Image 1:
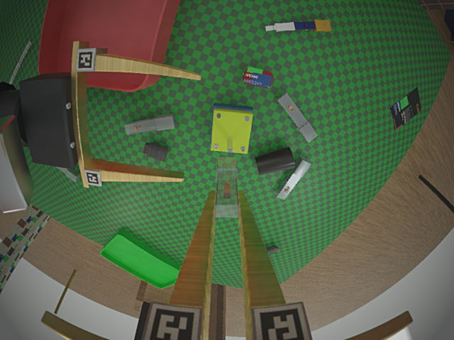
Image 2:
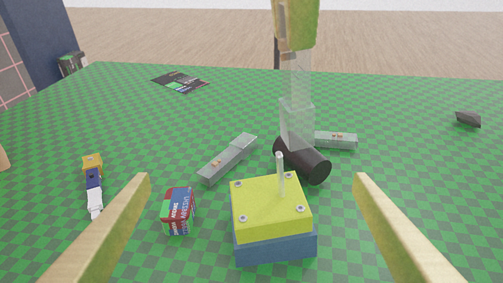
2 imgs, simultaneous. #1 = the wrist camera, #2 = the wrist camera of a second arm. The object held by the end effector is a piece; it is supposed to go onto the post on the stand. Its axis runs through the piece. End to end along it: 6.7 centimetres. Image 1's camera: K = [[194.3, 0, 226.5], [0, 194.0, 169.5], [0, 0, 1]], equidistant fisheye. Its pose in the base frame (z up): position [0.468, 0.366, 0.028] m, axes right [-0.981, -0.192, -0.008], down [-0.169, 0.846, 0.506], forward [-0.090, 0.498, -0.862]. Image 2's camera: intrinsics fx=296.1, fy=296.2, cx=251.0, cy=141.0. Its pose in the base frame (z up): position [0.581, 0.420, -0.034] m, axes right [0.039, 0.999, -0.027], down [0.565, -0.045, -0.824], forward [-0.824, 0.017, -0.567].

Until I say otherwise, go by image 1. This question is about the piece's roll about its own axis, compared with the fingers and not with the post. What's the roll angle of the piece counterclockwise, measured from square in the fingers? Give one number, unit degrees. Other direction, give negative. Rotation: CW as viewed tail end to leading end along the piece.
0

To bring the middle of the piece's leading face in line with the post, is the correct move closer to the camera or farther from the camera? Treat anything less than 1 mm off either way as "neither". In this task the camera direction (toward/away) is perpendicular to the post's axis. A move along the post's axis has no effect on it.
Closer

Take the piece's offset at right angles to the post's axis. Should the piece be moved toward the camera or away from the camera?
toward the camera

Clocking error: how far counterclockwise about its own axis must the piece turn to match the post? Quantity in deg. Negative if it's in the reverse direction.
-6

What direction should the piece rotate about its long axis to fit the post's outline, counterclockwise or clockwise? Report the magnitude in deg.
Clockwise, 6 deg

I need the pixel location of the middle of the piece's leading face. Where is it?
(227, 164)

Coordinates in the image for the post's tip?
(230, 151)

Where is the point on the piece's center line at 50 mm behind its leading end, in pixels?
(227, 195)

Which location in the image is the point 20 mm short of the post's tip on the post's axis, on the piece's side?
(230, 159)

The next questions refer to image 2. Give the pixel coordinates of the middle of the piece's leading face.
(297, 141)

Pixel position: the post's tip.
(279, 153)

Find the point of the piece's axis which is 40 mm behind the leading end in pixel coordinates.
(295, 68)

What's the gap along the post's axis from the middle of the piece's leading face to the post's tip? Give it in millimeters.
8 mm

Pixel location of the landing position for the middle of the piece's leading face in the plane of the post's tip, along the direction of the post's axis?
(297, 152)

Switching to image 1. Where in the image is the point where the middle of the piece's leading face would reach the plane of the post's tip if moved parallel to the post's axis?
(227, 160)
